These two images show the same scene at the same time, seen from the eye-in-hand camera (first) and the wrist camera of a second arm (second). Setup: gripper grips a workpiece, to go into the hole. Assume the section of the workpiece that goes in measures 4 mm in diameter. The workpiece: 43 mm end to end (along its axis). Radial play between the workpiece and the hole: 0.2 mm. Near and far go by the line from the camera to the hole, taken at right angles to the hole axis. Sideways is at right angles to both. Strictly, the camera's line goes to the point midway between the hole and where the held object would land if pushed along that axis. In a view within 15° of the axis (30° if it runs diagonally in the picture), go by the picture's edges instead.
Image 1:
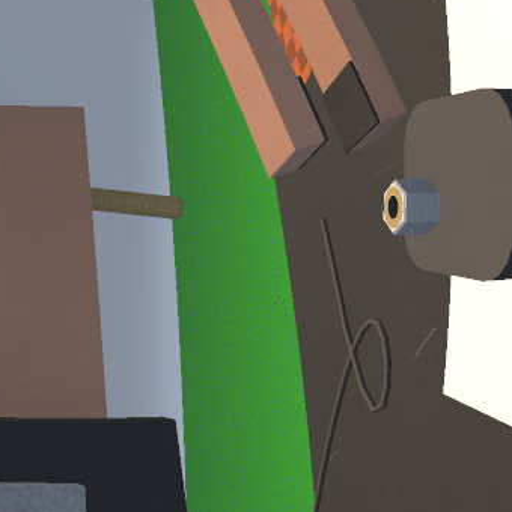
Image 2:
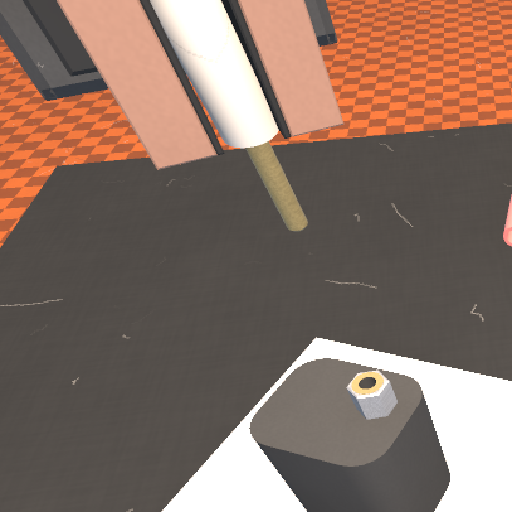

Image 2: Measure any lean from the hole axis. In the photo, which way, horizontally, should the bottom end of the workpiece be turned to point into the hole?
Left

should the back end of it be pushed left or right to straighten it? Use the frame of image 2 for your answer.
right

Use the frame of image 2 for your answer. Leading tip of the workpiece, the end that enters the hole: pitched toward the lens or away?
Away

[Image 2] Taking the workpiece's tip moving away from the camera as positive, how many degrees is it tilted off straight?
5°

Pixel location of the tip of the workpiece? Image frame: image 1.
(182, 208)

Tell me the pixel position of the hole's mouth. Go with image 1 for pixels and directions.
(393, 207)

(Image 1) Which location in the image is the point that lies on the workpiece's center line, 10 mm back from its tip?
(126, 202)

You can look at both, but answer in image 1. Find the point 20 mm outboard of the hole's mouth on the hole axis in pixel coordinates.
(297, 208)

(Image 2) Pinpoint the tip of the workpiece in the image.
(298, 226)

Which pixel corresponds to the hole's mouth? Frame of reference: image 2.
(367, 383)

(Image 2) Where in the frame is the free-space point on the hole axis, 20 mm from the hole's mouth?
(339, 318)

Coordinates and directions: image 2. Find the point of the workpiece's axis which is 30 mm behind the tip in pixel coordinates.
(209, 49)

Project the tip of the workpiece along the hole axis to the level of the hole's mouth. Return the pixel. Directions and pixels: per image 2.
(367, 383)

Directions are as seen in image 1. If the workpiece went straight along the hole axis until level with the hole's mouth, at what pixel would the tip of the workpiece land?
(393, 207)
